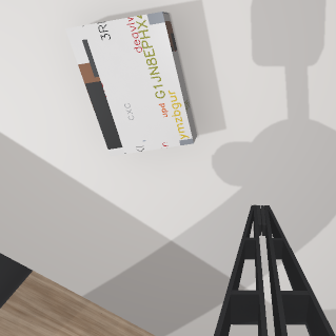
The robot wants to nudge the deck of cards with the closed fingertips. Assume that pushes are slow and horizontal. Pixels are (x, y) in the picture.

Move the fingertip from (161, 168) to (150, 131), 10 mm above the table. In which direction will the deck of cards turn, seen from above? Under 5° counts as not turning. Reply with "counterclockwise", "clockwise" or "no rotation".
no rotation
